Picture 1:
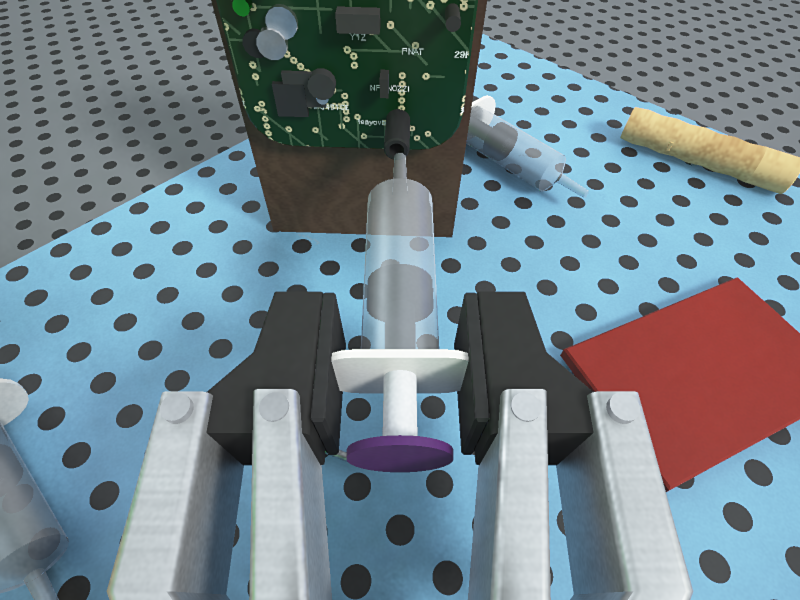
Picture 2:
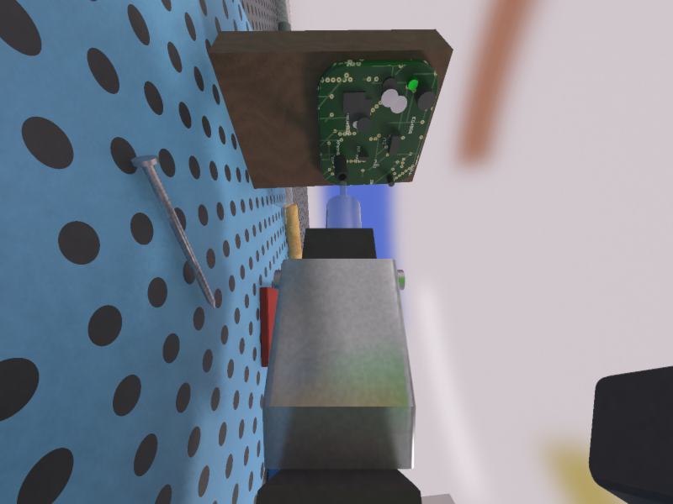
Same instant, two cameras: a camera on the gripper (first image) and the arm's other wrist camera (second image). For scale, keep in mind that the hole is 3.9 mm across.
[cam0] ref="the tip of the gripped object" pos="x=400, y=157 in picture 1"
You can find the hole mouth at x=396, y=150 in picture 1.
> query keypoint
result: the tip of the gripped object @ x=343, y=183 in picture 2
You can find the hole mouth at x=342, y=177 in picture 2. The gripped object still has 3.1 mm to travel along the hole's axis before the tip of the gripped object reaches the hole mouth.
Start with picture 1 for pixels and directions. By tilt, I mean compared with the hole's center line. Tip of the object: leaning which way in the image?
Left
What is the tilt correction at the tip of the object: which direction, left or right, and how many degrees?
Right, 2°
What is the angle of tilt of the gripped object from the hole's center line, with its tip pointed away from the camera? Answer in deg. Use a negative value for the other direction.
-5
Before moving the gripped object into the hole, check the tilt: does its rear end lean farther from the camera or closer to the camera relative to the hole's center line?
Farther
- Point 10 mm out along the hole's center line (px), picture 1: x=395, y=175
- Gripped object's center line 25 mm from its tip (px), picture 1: x=400, y=234
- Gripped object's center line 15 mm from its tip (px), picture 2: x=343, y=206
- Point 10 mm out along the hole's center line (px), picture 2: x=344, y=191
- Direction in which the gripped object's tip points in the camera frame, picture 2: [0.00, -0.85, 0.53]
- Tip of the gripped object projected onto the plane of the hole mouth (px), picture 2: x=342, y=178
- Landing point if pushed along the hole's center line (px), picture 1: x=400, y=149
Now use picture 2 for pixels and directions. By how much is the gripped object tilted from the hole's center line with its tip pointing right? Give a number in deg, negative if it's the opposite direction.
5
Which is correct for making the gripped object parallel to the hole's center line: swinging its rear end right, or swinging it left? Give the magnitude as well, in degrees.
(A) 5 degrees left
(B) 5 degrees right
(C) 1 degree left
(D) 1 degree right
B
